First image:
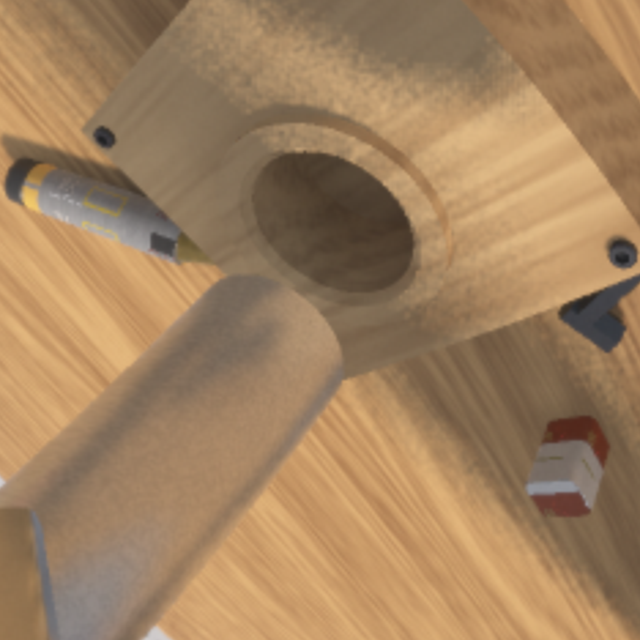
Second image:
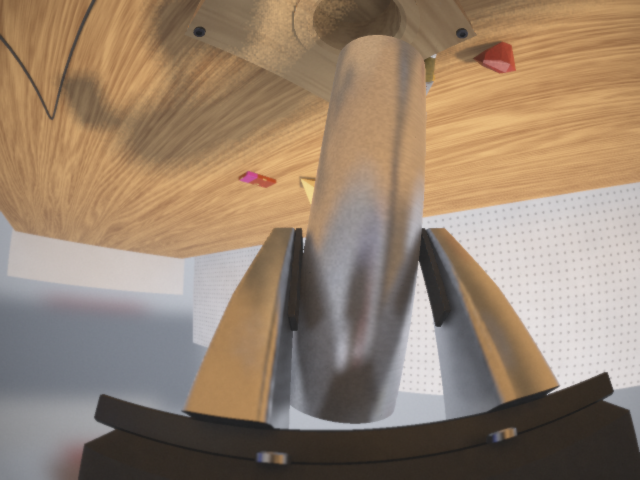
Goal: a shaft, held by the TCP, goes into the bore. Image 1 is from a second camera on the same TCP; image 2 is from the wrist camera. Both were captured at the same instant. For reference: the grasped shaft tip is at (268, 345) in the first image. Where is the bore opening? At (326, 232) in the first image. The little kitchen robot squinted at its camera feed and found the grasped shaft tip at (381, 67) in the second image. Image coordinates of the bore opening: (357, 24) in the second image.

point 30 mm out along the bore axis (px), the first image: (257, 337)
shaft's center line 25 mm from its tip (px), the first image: (194, 431)
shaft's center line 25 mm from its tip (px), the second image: (376, 122)
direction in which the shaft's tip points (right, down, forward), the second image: [0.15, -0.97, 0.17]
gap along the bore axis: 26.0 mm
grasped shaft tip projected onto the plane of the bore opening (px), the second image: (374, 25)
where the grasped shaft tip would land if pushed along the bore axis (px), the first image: (326, 256)

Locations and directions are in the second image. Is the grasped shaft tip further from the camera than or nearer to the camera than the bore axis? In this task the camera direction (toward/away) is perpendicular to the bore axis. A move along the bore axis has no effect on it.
further

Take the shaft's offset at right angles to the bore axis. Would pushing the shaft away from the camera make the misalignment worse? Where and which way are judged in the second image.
Yes

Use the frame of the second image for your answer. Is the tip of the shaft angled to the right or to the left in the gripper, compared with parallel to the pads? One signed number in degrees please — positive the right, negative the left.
9

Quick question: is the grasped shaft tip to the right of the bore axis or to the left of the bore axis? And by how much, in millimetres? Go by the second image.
6.6 mm right

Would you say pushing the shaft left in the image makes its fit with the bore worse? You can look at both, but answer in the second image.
No
